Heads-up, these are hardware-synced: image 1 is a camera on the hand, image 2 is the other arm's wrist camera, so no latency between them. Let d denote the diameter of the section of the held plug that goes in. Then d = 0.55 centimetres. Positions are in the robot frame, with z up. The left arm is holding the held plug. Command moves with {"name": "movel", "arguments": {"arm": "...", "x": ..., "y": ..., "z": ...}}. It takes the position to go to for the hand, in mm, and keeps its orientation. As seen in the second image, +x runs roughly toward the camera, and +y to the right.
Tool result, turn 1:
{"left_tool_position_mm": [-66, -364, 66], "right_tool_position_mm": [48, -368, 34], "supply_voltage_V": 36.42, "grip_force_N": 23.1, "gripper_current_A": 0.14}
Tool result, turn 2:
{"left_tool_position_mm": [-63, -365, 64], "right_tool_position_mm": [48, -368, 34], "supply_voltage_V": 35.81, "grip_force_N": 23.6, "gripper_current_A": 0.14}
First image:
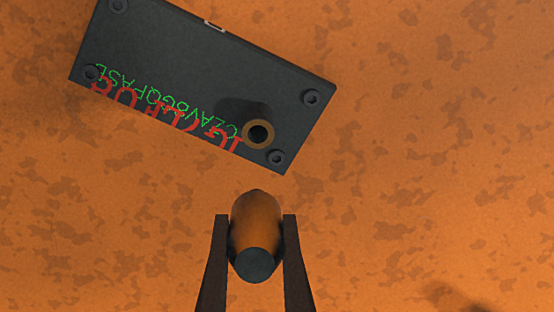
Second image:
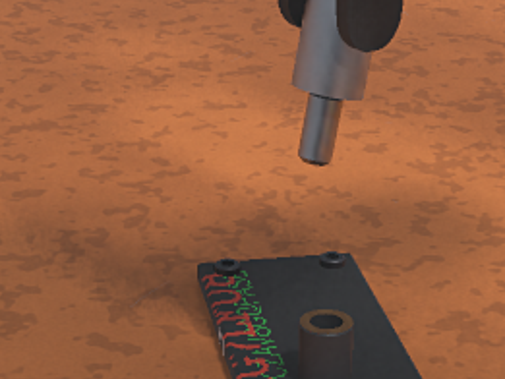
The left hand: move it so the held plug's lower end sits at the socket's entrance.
{"name": "movel", "arguments": {"arm": "left", "x": -65, "y": -362, "z": 35}}
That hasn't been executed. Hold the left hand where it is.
{"name": "movel", "arguments": {"arm": "left", "x": -63, "y": -365, "z": 64}}
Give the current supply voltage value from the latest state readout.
35.81 V
